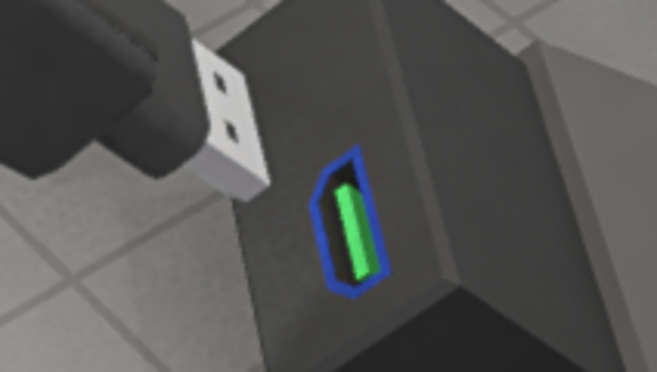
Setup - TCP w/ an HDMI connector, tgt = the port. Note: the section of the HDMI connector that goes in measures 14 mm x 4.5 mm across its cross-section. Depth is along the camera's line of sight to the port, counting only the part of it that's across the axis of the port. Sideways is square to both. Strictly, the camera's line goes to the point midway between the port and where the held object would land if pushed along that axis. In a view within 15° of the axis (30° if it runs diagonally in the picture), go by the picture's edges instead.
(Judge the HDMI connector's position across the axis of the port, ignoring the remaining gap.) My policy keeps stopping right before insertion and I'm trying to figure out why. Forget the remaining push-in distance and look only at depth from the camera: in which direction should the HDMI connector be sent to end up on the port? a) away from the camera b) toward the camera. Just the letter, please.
a
